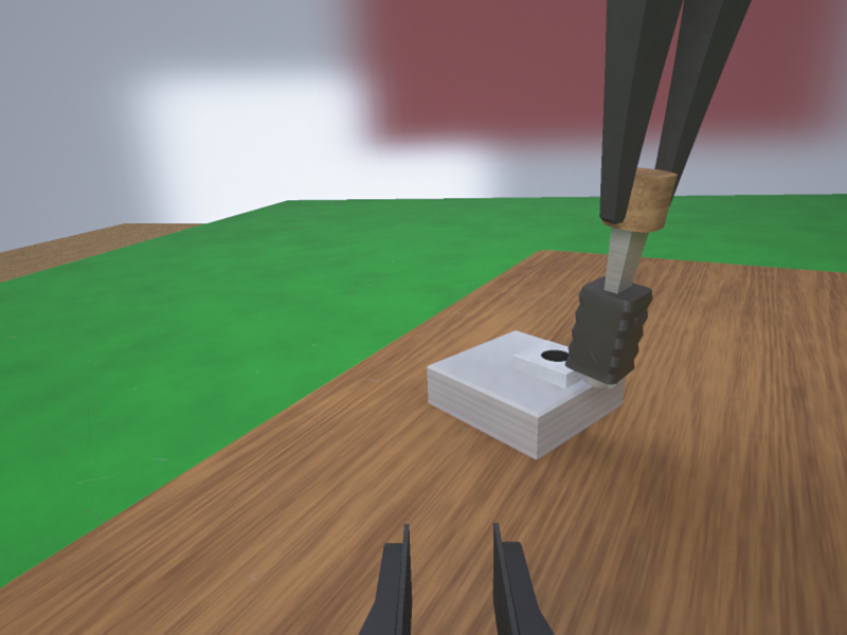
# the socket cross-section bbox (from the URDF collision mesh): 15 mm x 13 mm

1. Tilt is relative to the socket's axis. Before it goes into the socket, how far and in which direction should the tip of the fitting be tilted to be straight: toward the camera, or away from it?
2.0° toward the camera
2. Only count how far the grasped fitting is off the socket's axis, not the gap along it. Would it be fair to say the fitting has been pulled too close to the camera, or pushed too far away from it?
pulled
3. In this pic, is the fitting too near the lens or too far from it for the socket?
Too near
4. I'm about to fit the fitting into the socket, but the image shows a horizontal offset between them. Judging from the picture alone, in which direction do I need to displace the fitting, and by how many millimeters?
Left, 17.5 mm.
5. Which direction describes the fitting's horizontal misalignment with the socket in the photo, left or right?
Right
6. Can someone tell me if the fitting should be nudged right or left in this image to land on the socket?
It should be nudged left.
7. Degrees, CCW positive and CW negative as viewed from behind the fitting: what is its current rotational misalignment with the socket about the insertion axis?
7.3°
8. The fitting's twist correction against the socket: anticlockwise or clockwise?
The twist correction is clockwise.
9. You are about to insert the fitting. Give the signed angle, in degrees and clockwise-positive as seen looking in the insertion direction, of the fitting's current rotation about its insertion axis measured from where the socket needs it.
-7.3°
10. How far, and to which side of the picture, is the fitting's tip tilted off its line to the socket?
7.3° to the left
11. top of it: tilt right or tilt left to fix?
left
